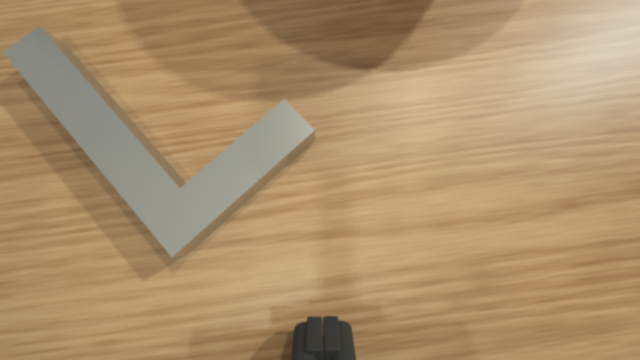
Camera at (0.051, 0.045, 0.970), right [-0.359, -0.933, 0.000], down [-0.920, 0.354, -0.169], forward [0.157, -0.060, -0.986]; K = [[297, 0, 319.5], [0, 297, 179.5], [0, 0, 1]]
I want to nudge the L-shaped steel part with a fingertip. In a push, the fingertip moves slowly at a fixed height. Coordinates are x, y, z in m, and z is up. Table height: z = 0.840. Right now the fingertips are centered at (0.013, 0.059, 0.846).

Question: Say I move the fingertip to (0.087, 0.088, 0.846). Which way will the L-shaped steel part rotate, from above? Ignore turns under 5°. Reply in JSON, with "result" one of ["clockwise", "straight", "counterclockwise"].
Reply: {"result": "straight"}

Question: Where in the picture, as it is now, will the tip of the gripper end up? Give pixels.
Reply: (193, 185)
